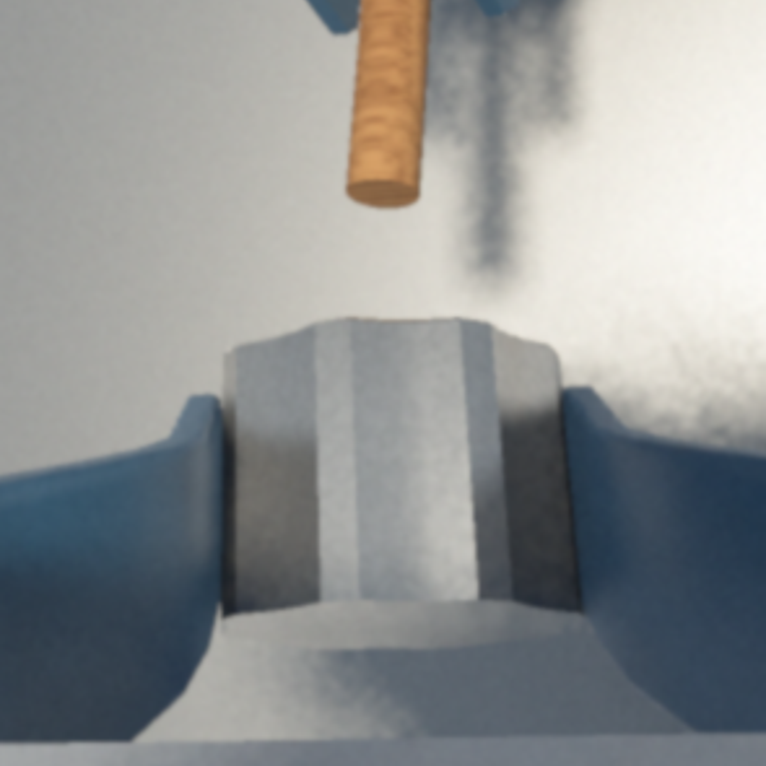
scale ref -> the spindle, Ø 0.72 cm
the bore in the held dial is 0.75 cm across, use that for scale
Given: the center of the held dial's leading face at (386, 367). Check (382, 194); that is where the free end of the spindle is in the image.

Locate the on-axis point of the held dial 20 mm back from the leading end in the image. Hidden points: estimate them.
(397, 603)

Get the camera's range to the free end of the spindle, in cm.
15.0 cm

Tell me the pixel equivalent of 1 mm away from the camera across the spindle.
4.2

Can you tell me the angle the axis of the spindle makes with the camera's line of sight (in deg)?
66 degrees

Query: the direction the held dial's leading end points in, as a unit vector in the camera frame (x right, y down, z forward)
[-0.01, -0.88, 0.47]

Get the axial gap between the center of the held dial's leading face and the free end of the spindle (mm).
17.5 mm

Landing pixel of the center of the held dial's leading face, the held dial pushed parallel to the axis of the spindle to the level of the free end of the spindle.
(398, 187)

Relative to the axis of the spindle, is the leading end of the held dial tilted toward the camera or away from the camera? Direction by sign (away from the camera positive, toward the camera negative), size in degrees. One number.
-1

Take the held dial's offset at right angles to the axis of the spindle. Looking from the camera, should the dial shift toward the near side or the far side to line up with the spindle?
Far side

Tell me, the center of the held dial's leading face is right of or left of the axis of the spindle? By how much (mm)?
right, 1.4 mm

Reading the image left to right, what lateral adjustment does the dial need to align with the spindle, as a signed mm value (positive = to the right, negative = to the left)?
-1.4 mm

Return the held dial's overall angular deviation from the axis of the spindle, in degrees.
6 degrees
